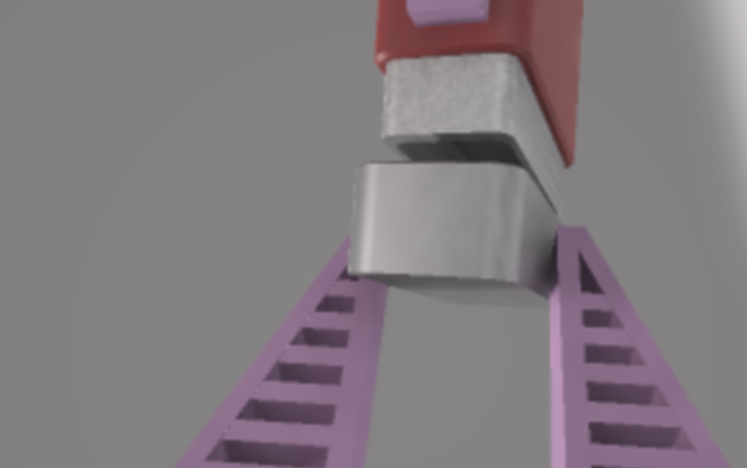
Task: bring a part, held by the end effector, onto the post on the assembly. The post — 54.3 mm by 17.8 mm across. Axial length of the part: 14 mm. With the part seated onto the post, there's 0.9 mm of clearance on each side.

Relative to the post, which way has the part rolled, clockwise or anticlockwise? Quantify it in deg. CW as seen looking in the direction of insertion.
clockwise, 1°
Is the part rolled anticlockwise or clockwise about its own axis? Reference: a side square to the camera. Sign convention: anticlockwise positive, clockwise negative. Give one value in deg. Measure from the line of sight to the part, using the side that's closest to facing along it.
13
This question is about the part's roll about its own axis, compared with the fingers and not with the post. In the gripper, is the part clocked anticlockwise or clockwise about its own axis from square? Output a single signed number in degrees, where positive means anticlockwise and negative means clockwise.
13
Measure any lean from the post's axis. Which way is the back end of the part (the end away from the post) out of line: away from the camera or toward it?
Away from the camera
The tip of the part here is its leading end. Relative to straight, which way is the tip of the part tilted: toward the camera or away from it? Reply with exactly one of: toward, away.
toward
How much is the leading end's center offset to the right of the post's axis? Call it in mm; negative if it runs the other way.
-1
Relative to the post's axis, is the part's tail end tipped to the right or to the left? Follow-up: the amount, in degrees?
left, 1°
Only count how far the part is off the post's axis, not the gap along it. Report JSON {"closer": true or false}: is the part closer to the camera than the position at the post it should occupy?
{"closer": true}
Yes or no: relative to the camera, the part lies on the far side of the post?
No
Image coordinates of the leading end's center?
(480, 205)
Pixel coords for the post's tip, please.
(485, 186)
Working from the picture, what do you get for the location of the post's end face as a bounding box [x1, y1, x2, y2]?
[375, 130, 563, 221]
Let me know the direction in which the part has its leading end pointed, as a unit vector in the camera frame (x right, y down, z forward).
[0.08, -1.00, -0.01]
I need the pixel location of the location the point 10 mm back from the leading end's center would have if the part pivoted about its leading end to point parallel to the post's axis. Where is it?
(476, 270)
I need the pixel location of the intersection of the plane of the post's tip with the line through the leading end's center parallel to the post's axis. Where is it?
(482, 178)
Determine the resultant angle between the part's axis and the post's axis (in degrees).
3°
